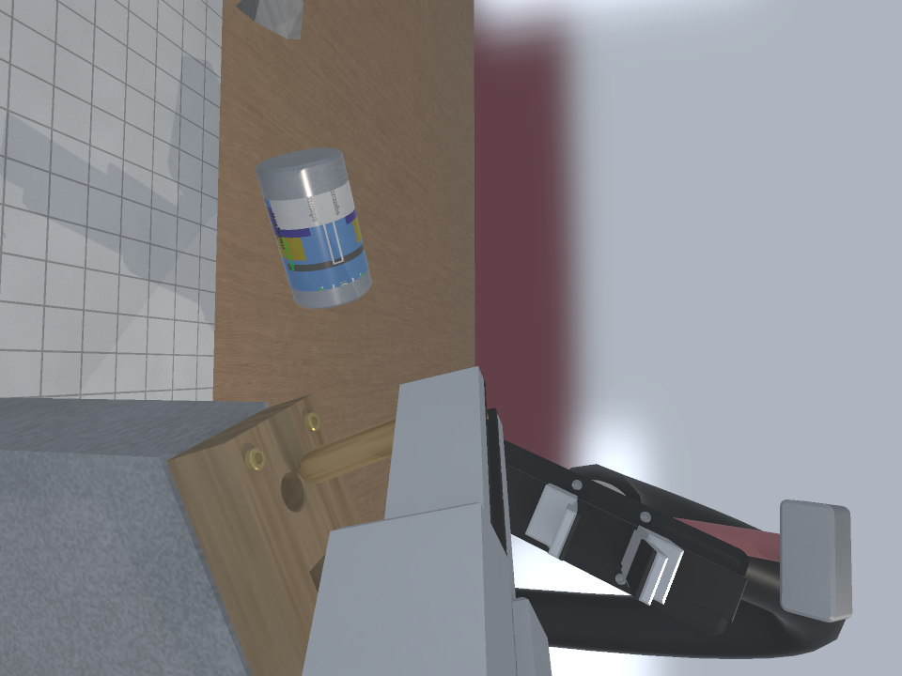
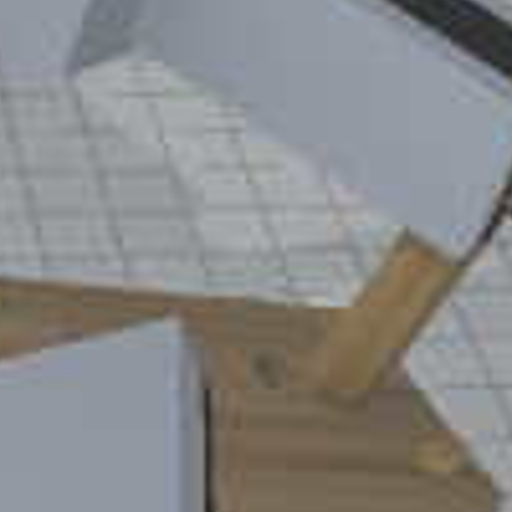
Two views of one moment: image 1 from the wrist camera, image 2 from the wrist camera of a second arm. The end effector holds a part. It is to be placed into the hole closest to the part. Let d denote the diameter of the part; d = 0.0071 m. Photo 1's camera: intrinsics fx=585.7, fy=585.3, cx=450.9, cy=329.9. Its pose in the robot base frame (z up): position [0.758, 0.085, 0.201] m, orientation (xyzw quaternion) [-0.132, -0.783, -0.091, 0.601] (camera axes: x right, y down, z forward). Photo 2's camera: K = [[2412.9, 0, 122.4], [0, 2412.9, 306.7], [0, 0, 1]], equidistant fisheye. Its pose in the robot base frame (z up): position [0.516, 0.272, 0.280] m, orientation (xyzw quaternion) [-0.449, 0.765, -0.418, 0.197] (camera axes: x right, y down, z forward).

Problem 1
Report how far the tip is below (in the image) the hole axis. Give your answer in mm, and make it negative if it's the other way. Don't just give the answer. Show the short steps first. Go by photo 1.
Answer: Tip at (300, 471), hole at (294, 490)
Gap along the axis ≈ 0.3 mm
Pushed straight in, it lands at (299, 472)
Its miss has a component of 16.8 px up in the image
Scale that way ≈ 4.94 px/mm
Offset = 16.8 / 4.94 = 3.4 mm
Answer: -3.4
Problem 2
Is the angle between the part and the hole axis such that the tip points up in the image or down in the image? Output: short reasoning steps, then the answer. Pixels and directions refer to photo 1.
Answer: Tip at (300, 471)
20 mm back along its center line: (388, 438)
If it were straight, that would be at (384, 449)
The difference has a component of 9.7 px up in the image
At about 5.01 px/mm, that's 9.7 / 5.01 = 1.9 mm
Its back end leans asin(1.9 / 20) = 5° that way, so its tip points down in the image
Answer: Down
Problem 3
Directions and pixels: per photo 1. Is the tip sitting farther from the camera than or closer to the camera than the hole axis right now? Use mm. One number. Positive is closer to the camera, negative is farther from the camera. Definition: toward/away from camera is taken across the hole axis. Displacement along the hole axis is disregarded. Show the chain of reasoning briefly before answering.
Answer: Photo 1: tip at (300, 471), hole at (294, 490)
Photo 2: tip at (328, 395), hole at (290, 374)
Let g be the gap along the axis, d the offset away from photo 1's camera, and s the offset downward in photo 1
s ≈ -3.4 mm
In photo 1 it looks 2.0 mm out along the axis: 0.81 g + 0.58 d + 0.01 s = 2.0
In photo 2 it looks -0.4 mm out along the axis: 0.89 g - 0.41 d - 0.18 s = -0.4
Solving: g = 0.3 mm, d = 3.1 mm
Answer: -3.1
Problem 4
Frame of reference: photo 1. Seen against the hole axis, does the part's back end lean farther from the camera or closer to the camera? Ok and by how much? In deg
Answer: 11 deg farther
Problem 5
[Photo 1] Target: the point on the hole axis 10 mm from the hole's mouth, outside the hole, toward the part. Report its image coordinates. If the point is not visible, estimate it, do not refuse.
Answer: (336, 479)
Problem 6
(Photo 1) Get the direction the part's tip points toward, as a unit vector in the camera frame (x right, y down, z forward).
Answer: [-0.93, 0.37, 0.09]
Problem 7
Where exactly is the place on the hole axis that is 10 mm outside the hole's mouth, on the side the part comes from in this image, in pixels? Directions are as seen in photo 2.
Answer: (327, 290)
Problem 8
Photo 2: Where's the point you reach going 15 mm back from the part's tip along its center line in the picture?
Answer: (405, 291)
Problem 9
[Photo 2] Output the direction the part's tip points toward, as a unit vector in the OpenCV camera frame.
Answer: [-0.45, 0.69, 0.57]
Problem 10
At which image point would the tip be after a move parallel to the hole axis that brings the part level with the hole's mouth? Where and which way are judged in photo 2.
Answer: (327, 398)
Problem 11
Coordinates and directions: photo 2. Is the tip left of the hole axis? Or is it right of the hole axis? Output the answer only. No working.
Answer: Right
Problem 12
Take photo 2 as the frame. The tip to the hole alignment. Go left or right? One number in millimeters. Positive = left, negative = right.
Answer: +4.4
